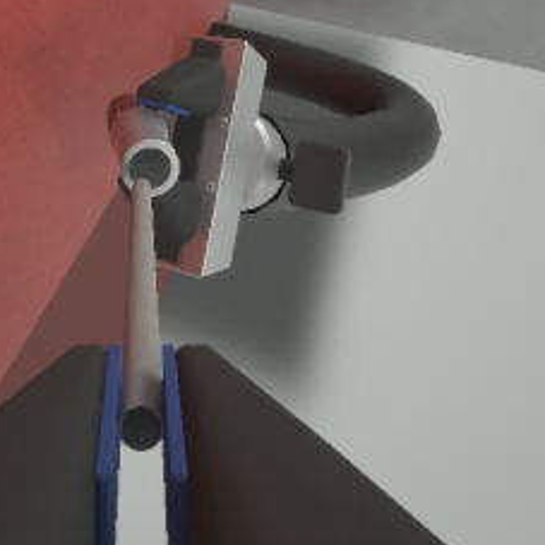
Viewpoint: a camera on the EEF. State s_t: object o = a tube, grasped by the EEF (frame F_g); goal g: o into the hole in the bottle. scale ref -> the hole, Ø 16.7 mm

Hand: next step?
Swing the tube's back end 4° to the right and 7° away from the viewer, pivoting on its tip. Shift the tube 5.3 mm to the right. Then slide it straight in.
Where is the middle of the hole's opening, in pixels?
[150, 168]
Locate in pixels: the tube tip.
[141, 187]
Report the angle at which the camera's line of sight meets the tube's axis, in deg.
15
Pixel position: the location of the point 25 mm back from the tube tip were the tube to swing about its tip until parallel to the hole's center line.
[149, 215]
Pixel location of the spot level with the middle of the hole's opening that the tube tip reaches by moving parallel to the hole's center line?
[138, 177]
